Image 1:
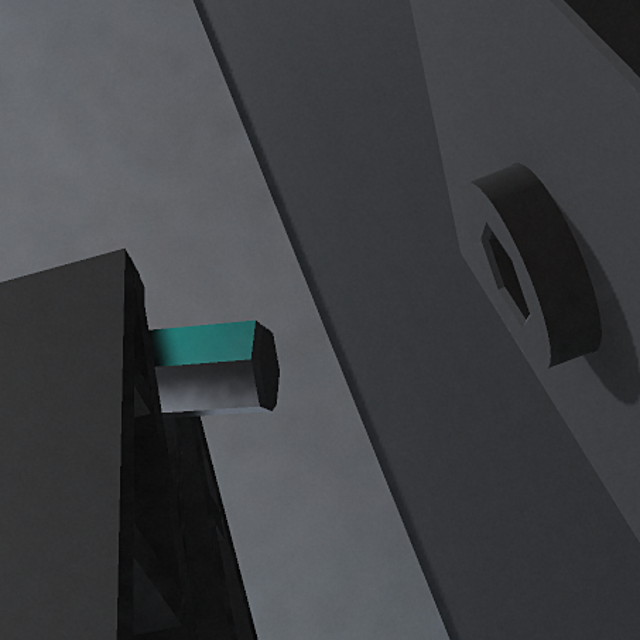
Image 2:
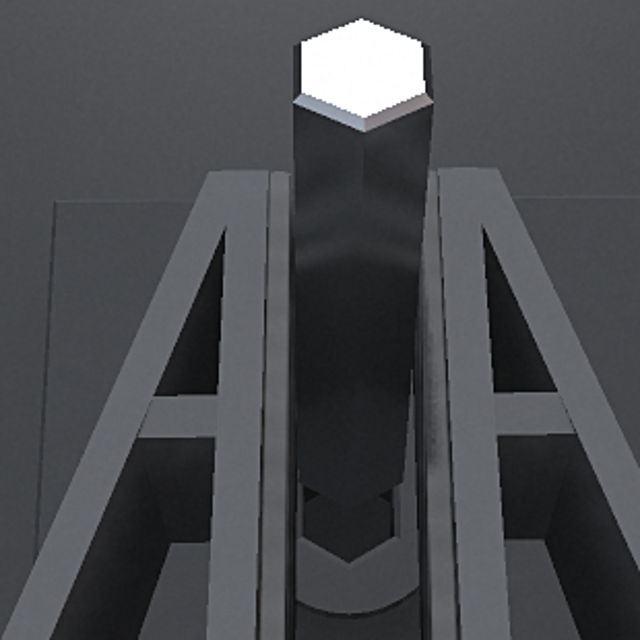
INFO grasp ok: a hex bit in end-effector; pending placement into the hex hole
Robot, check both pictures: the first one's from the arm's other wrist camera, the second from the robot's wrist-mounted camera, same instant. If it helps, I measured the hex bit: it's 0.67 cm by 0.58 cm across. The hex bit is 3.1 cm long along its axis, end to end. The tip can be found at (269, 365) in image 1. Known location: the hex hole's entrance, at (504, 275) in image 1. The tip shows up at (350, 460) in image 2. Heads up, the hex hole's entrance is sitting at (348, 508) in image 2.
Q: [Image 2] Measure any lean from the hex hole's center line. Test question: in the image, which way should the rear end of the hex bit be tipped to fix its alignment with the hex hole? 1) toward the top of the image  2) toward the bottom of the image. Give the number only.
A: 2
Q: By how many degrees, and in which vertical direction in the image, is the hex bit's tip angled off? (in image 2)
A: 21° down
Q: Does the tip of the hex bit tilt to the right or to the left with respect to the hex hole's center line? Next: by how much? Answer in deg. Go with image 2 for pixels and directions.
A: Left, 1°
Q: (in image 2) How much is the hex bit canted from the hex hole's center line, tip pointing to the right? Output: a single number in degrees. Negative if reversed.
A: -1
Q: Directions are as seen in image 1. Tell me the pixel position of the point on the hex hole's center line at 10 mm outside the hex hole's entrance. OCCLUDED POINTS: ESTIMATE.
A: (363, 330)
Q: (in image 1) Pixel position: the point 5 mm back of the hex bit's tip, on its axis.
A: (199, 371)
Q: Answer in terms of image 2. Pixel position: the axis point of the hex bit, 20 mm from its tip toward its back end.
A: (357, 231)
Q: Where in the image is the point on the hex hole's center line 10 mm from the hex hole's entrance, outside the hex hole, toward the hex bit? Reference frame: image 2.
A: (349, 481)
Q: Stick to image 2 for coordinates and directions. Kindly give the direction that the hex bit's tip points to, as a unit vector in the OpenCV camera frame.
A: [-0.01, 0.66, 0.75]
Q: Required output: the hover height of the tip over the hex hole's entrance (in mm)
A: 16.7 mm
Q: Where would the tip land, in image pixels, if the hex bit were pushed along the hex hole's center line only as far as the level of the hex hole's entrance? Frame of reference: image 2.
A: (348, 508)
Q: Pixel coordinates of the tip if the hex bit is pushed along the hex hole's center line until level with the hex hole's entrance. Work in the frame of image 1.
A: (504, 275)
